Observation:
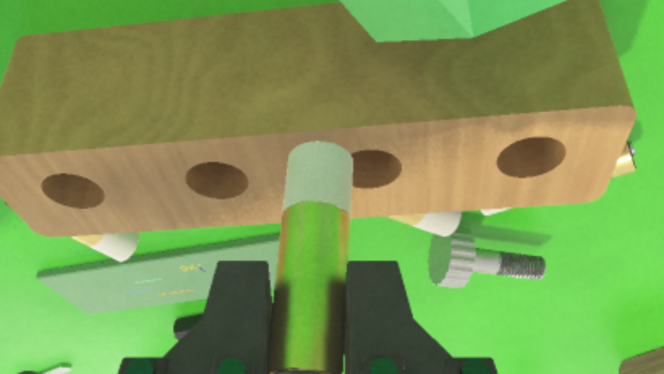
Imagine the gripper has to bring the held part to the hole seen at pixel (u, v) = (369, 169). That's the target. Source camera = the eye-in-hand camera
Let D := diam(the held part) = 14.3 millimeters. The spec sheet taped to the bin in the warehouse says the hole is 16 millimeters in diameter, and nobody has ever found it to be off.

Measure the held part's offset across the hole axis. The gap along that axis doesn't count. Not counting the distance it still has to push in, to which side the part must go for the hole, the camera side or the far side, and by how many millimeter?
To the far side, 16 mm.
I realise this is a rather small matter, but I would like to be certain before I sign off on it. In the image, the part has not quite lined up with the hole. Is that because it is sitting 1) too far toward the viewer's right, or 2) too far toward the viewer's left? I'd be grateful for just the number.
2
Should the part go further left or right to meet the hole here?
right
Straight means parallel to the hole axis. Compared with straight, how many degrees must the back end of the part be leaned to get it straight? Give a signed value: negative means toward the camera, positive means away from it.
-2°
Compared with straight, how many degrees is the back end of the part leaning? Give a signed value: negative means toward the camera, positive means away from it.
+2°
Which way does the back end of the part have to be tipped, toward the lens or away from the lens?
Toward the lens
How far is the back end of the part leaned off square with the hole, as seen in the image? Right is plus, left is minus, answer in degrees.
-4°
